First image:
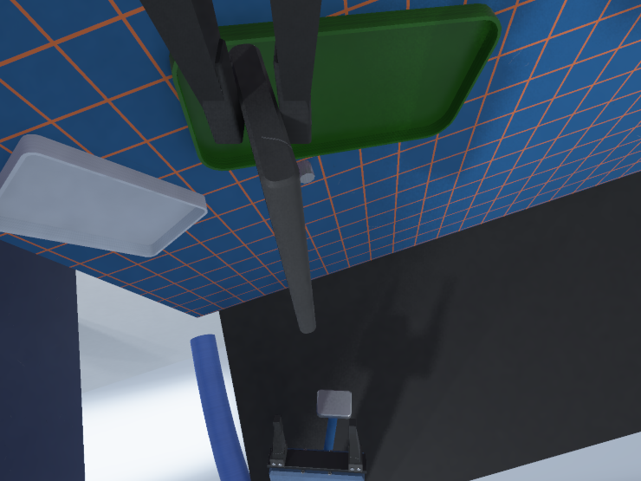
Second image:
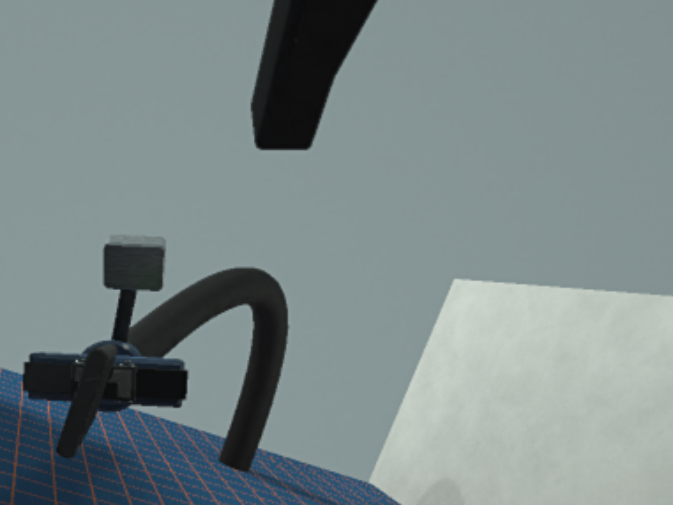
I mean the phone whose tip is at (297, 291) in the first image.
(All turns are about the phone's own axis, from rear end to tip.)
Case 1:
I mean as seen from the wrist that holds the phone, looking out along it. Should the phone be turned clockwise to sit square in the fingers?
Yes

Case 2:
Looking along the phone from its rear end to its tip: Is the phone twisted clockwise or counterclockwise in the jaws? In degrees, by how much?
Counterclockwise, 16.0°
